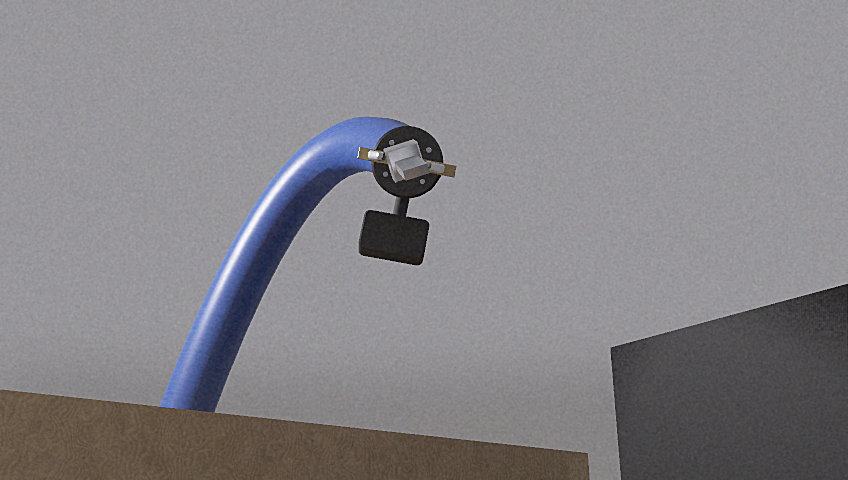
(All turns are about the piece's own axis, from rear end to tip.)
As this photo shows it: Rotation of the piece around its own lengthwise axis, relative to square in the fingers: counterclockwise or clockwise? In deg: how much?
counterclockwise, 28.2°
